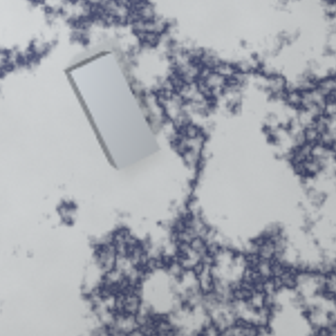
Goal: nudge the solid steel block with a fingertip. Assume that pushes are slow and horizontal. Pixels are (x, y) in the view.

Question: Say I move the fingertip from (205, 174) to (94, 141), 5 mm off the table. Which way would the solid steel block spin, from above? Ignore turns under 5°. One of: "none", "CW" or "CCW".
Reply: CW

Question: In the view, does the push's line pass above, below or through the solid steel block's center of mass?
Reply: Below it

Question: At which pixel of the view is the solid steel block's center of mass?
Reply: (110, 108)

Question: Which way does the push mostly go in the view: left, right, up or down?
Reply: left
